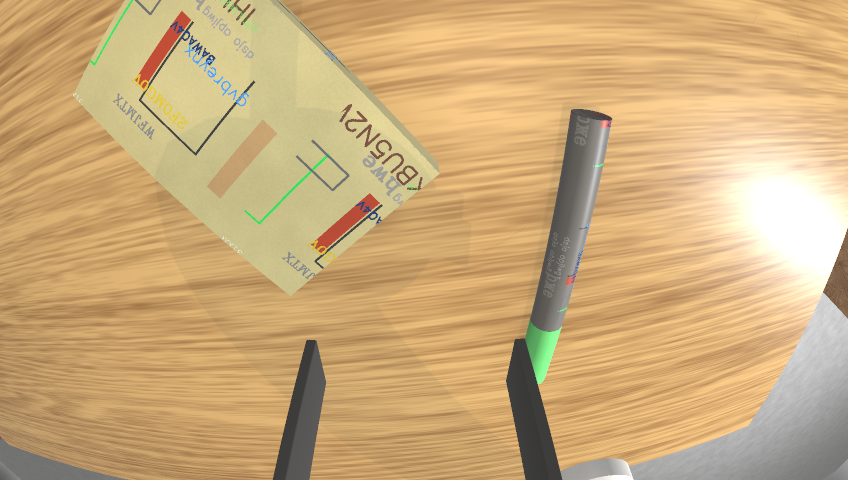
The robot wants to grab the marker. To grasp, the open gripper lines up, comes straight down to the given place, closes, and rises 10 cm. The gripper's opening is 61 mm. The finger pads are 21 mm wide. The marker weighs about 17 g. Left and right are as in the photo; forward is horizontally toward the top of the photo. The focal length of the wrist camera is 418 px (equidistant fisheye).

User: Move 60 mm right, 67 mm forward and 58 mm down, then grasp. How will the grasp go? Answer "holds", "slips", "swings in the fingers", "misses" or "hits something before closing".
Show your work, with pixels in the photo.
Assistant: Open fingertips: [495, 105] and [641, 116]
Their height above the table: 4 mm
Way in: clear.
The fingers overlap it by 13 mm from their tips.
Width at the pads: 15 mm
Once gripped, the pads press on it head-on.
Weight: about 17 g
Center of mass: [559, 270], 67 mm horizontally from the middle of where it's gripped
The pads can hold that.
Answer: holds

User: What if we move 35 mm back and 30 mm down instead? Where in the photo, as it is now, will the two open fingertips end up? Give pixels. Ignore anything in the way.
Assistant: [345, 365] and [487, 364]

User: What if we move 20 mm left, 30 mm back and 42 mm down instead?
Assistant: [304, 334] and [440, 336]

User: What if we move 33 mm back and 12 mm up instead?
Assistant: [333, 445] and [501, 443]

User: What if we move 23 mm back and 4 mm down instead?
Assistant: [334, 394] and [499, 393]

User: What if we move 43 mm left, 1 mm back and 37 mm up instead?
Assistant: [170, 442] and [370, 465]

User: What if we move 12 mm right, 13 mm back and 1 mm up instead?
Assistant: [360, 390] and [536, 385]

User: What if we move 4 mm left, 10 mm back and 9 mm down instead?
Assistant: [318, 361] and [490, 360]

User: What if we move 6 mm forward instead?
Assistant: [319, 348] and [512, 347]
